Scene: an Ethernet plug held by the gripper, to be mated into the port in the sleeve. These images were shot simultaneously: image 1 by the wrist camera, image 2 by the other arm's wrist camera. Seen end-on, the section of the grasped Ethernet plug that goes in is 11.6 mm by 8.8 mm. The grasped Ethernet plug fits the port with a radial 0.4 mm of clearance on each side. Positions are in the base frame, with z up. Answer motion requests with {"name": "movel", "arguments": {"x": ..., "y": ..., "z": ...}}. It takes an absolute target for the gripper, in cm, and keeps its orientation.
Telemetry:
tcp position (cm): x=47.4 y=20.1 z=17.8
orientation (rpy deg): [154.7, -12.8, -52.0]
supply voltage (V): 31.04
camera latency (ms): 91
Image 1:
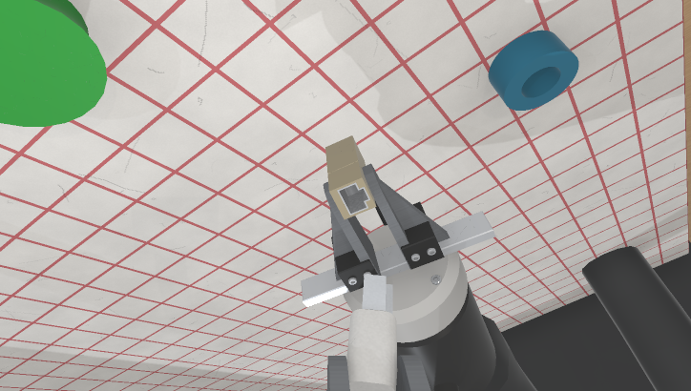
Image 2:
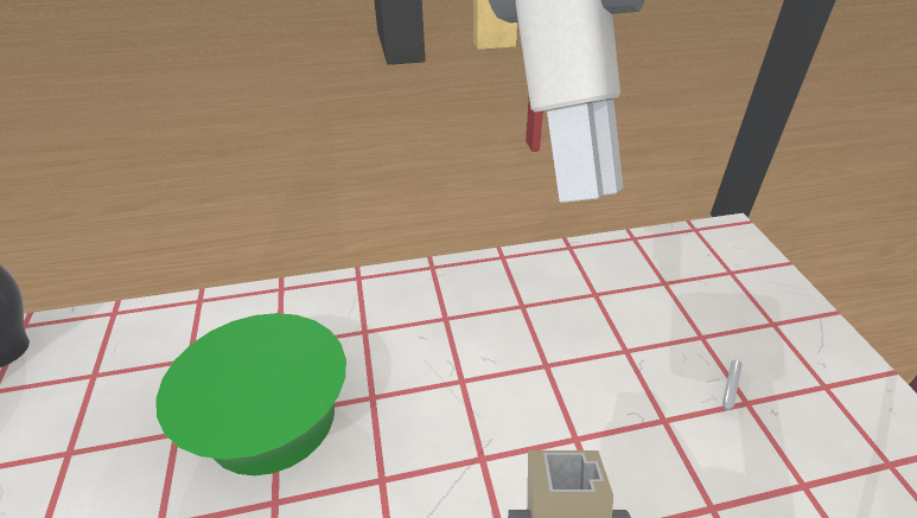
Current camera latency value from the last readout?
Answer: 91 ms

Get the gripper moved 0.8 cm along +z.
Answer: {"name": "movel", "arguments": {"x": 47.4, "y": 20.1, "z": 18.6}}
